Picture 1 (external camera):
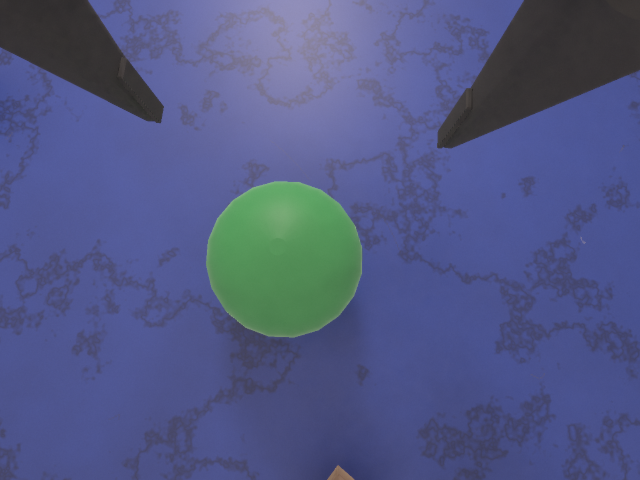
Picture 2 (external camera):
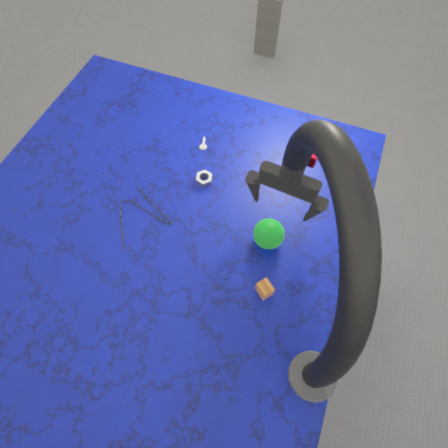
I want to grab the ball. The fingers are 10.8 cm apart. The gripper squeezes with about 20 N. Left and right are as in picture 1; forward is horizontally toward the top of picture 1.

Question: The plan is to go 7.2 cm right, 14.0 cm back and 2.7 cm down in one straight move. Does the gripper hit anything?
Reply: Yes.
